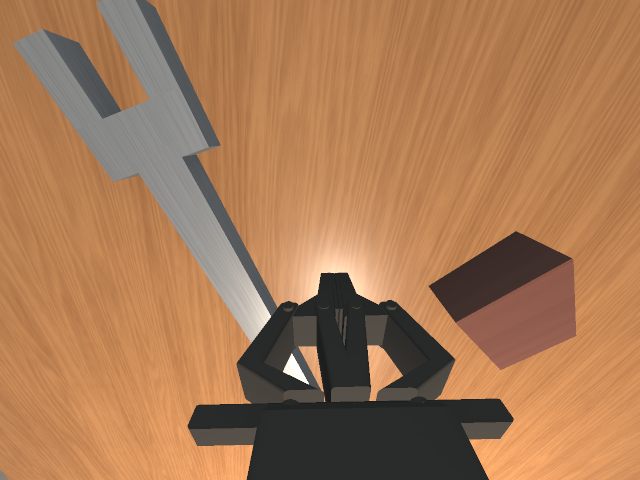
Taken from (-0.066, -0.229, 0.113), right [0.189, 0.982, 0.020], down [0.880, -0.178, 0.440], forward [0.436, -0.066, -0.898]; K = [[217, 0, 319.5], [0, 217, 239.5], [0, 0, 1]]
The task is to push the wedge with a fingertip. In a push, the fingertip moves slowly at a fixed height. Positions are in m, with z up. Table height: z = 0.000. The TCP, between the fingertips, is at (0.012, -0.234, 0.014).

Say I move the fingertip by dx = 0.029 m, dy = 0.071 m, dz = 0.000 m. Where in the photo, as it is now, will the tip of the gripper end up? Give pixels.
(457, 304)

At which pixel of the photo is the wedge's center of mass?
(508, 309)

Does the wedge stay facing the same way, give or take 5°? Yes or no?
Yes

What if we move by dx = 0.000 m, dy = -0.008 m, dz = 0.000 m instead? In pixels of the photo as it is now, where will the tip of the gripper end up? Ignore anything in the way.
(319, 288)

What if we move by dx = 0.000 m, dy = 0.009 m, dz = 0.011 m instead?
(352, 297)

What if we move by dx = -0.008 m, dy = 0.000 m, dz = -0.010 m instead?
(330, 265)

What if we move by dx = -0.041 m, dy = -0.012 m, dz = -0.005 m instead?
(296, 221)
